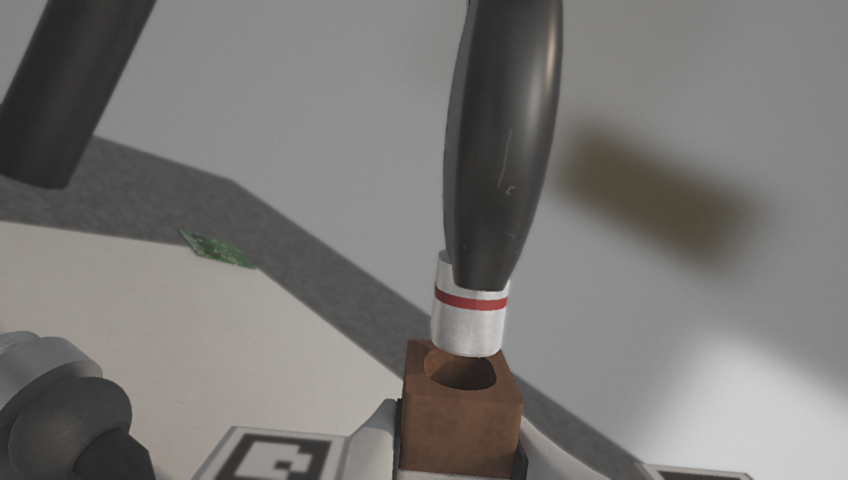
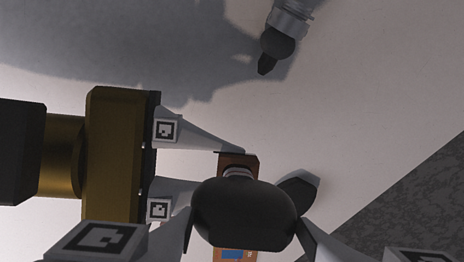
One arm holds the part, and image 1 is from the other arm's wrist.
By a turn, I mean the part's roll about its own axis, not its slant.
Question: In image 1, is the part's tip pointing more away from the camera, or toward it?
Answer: Away
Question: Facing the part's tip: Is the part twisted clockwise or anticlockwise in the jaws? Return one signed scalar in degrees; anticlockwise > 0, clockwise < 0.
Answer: 0.0
